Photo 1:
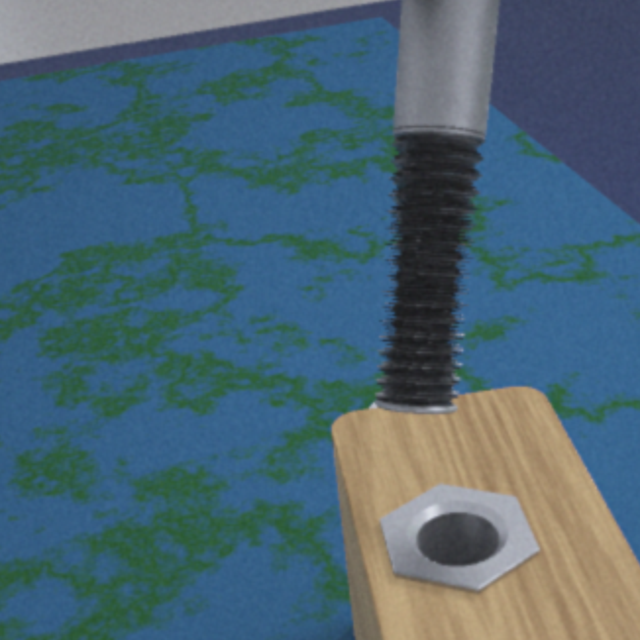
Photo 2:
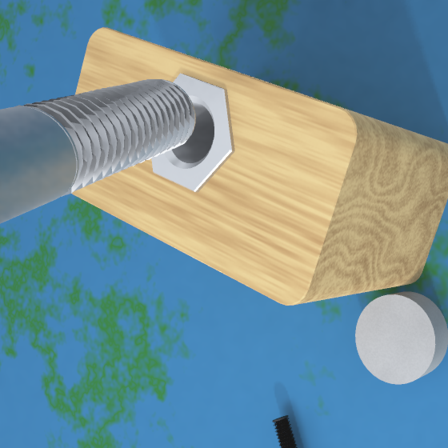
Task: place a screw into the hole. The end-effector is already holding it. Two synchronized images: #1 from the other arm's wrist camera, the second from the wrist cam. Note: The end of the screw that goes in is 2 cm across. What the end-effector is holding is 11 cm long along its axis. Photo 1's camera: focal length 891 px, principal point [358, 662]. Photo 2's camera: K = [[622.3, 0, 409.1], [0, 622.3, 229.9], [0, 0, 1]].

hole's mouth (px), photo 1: [457, 532]
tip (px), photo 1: [415, 408]
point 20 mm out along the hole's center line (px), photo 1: [458, 464]
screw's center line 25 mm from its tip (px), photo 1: [425, 293]
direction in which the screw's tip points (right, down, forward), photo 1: [-0.06, 0.92, 0.39]
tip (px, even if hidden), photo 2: [163, 113]
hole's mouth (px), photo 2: [186, 132]
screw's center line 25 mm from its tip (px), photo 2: [115, 128]
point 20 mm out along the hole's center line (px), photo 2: [137, 122]
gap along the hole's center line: 25.7 mm
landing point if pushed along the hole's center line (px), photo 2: [226, 127]
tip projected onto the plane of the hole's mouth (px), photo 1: [418, 496]
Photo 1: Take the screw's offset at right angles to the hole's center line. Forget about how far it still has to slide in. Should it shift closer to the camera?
Yes
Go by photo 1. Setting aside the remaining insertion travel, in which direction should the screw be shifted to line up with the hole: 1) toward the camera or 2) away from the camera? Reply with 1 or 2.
1
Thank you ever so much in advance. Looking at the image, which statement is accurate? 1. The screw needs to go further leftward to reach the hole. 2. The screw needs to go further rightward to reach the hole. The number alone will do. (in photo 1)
2
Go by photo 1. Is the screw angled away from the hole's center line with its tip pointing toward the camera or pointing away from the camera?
toward
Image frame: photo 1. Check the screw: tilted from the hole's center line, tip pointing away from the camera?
no
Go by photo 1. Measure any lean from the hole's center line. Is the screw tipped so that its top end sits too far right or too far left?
right
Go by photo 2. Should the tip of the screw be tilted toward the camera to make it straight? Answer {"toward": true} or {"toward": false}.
{"toward": true}
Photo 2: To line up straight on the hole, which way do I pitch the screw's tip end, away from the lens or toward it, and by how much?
Toward the lens, 22.6°
